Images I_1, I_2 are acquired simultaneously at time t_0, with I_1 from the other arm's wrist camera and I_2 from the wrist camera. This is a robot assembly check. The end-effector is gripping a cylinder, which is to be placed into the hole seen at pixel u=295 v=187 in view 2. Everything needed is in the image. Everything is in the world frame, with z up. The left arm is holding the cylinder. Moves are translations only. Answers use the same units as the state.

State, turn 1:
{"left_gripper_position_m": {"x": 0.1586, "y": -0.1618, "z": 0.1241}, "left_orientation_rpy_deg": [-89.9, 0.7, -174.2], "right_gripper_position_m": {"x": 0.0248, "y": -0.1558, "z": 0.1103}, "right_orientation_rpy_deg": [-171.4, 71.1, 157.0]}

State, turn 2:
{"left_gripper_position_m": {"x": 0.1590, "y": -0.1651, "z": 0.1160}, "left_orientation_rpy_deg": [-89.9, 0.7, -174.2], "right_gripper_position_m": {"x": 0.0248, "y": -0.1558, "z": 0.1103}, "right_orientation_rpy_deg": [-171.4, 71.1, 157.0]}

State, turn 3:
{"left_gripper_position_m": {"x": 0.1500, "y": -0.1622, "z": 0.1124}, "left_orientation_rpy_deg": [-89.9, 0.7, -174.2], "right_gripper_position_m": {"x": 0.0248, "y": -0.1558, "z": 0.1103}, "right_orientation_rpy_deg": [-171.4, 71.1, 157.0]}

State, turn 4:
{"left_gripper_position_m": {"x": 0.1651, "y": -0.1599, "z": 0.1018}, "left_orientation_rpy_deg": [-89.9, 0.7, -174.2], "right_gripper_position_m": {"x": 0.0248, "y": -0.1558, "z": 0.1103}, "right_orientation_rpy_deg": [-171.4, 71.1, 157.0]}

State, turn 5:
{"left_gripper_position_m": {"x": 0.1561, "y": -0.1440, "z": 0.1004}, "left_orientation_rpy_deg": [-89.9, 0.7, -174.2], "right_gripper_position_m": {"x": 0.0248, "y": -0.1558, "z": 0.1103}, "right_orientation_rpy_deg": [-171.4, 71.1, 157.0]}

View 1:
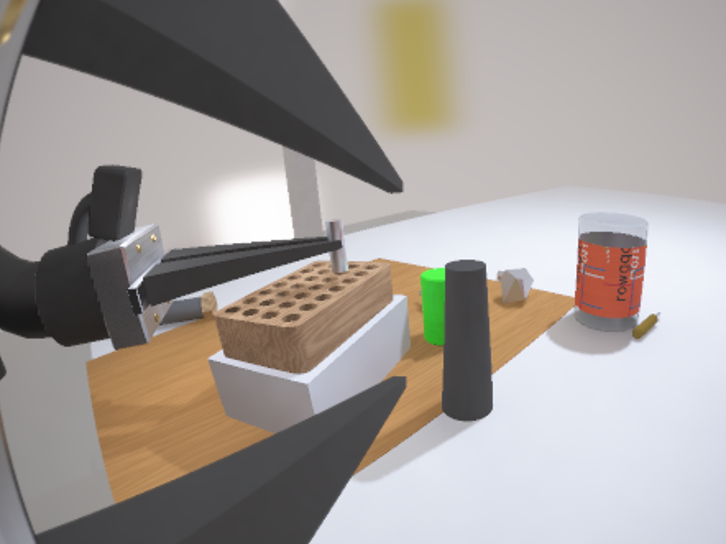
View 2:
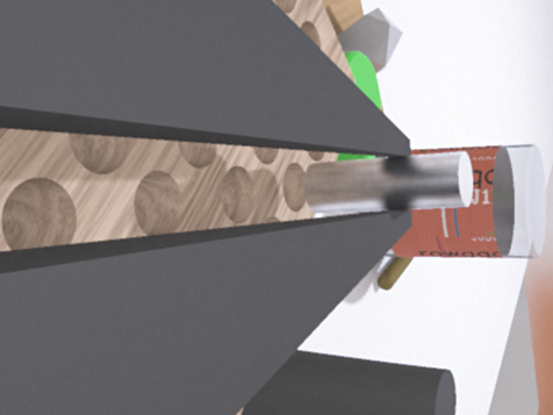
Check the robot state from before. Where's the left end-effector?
{"x": 0.1561, "y": -0.1440, "z": 0.1004}

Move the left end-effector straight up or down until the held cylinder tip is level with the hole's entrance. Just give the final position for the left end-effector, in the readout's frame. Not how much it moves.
{"x": 0.1561, "y": -0.1440, "z": 0.0921}
